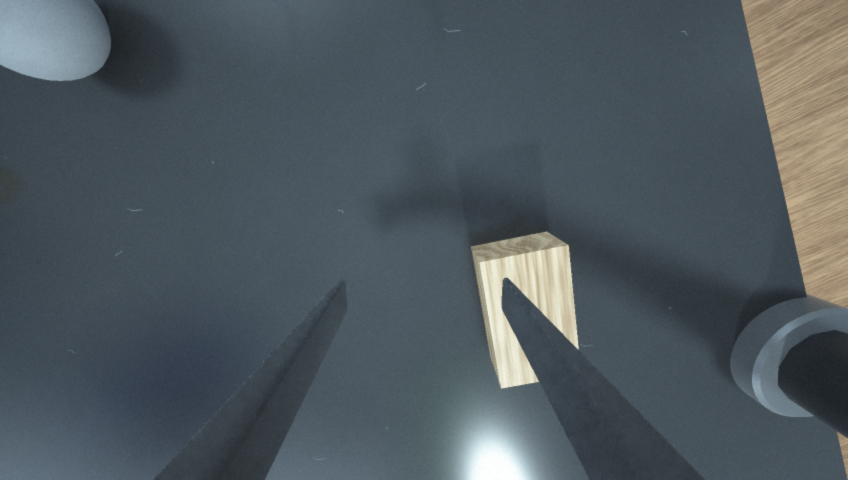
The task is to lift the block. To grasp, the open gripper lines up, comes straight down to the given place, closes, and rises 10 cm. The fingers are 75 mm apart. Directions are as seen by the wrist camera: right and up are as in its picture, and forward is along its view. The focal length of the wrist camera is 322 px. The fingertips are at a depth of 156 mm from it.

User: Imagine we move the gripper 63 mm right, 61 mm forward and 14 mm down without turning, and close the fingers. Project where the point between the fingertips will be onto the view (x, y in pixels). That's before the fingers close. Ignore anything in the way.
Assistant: [518, 299]

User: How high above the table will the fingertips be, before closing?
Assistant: 18 mm

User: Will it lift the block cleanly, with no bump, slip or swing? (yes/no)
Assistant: yes

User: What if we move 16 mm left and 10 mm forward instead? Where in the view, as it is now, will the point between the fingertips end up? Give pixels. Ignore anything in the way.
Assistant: [393, 290]

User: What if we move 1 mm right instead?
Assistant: [426, 293]

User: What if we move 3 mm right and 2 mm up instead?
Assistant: [430, 290]

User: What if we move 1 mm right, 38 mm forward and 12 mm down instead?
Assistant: [425, 302]

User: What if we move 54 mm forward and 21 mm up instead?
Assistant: [424, 247]

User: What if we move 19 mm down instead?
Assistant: [424, 332]

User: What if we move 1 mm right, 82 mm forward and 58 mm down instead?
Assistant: [424, 353]
